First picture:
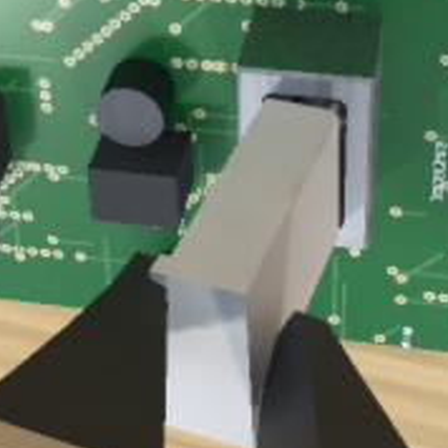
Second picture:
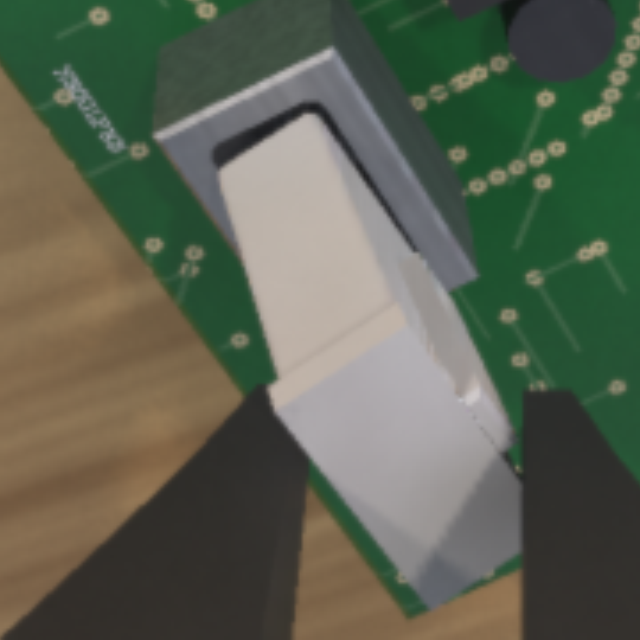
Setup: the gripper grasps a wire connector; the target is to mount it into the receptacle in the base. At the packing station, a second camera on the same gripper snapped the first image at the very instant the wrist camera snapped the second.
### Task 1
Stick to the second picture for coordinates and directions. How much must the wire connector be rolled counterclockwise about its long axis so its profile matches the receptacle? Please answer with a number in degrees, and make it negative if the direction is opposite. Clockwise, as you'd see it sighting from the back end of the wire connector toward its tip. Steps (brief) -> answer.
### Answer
Across its tip, its midline runs from (274, 253) to (371, 190)
Matched to the receptacle, that would run from (273, 252) to (371, 191)
So it's rolled about 1° counterclockwise
So: -1
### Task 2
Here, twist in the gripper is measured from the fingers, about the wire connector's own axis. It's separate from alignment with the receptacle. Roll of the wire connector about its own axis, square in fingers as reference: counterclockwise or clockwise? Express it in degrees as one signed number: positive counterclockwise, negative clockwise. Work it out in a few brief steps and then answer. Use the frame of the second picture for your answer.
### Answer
Across its tip, its midline runs from (274, 253) to (371, 190)
Square in the fingers, that would run from (266, 230) to (378, 214)
So it's rolled about 29° counterclockwise
So: 29
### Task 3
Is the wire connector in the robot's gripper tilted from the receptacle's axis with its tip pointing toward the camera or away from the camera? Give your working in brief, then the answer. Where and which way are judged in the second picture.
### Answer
Tip at (322, 222)
20 mm back along its center line: (395, 410)
If it were straight, that would be at (335, 442)
The difference has a component of 21.1 px toward the camera
At about 13.91 px/mm, that's 21.1 / 13.91 = 1.5 mm
Its back end leans asin(1.5 / 20) = 4° that way, so its tip points away from the camera
So: away
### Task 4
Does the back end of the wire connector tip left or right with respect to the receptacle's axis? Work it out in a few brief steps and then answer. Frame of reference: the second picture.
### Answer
Tip at (322, 222)
20 mm back along its center line: (395, 410)
If it were straight, that would be at (335, 442)
The difference has a component of 61.8 px right
At about 18.02 px/mm, that's 61.8 / 18.02 = 3.4 mm
Its back end leans asin(3.4 / 20) = 10° that way, so its tip points left
So: right
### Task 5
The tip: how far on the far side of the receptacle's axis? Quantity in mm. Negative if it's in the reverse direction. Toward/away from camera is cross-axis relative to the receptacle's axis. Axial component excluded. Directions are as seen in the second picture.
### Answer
0.2
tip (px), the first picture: (302, 167)
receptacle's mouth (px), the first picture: (303, 163)
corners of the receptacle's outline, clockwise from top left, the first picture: (261, 92), (347, 100), (343, 231), (262, 222)
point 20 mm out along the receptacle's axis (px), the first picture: (272, 318)
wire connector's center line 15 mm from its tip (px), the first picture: (248, 274)
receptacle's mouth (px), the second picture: (320, 212)
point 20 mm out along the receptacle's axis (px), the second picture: (333, 428)
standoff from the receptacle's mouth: 0.9 mm
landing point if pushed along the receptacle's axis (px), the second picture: (322, 214)
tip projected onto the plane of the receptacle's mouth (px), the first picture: (303, 162)
